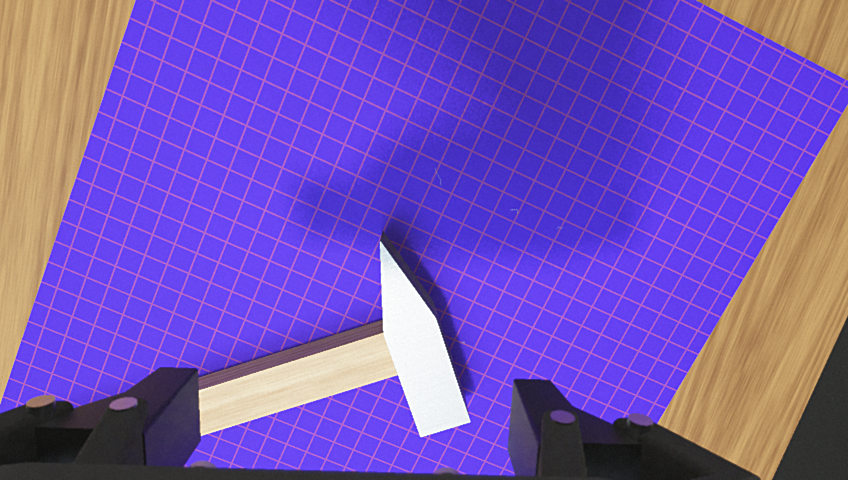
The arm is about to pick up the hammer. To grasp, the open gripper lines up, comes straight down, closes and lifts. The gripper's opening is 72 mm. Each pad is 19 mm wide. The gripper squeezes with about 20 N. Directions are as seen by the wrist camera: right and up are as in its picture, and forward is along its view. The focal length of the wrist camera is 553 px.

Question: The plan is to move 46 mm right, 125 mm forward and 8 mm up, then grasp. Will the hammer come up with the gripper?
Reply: No.

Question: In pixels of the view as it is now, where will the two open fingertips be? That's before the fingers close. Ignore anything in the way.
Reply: (411, 306) and (567, 312)

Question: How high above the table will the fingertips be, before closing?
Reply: 7 mm
